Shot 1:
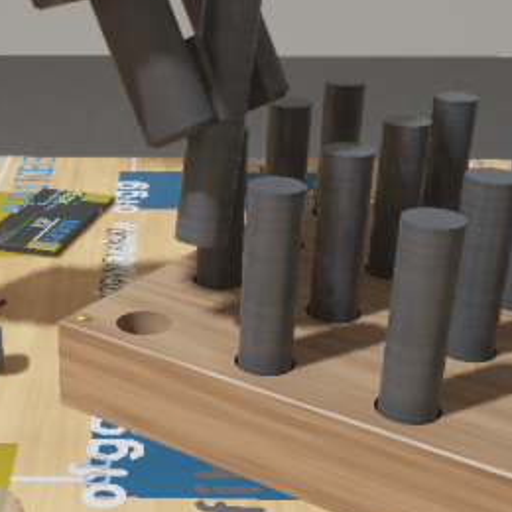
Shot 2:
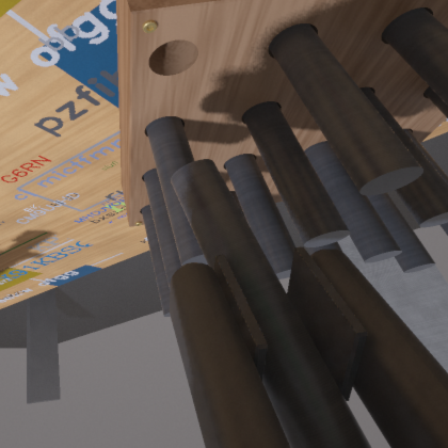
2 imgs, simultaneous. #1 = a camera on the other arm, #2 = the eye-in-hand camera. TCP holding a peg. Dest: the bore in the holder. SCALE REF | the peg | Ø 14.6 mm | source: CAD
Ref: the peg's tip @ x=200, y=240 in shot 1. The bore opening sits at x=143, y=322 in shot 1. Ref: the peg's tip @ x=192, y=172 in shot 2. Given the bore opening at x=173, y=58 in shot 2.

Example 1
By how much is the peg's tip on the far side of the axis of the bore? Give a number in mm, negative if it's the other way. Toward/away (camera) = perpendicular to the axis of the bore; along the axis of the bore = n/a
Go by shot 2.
18.2
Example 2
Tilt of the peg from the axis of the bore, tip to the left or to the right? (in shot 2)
left
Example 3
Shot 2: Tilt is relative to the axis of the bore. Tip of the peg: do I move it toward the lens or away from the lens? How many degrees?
Away from the lens, 3.4°
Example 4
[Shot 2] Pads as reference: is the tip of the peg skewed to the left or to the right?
left
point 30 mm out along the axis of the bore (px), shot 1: x=144, y=226
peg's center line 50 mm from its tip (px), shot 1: x=226, y=50
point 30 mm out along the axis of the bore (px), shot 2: x=202, y=136
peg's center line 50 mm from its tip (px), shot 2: x=291, y=371
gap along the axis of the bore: 30.5 mm
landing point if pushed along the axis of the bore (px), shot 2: x=167, y=95
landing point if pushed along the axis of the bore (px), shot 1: x=197, y=341
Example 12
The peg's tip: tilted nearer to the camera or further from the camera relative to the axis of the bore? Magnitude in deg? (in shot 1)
nearer, 6.8°
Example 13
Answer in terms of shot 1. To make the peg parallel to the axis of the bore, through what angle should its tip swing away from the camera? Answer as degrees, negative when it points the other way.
6.8
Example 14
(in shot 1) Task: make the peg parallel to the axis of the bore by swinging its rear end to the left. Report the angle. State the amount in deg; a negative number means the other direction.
5.6
